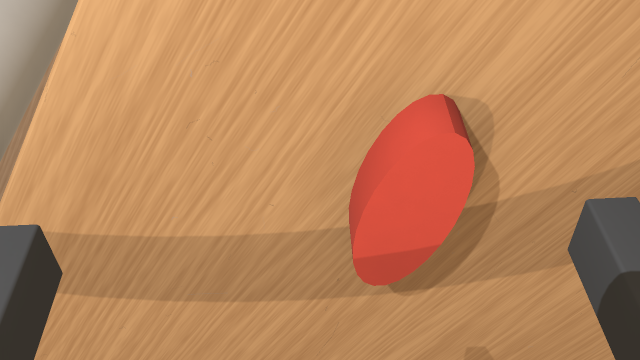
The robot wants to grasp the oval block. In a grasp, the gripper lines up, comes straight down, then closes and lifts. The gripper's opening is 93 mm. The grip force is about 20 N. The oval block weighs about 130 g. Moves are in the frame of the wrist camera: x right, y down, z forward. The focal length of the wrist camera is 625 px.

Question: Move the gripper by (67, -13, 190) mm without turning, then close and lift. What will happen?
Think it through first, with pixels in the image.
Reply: Open fingertips: (360, 179) and (553, 170)
Their height above the table: 36 mm
Way in: clear.
Between the pads: nothing. They close 5 mm short of it.
Answer: The fingers miss it, and close on air.
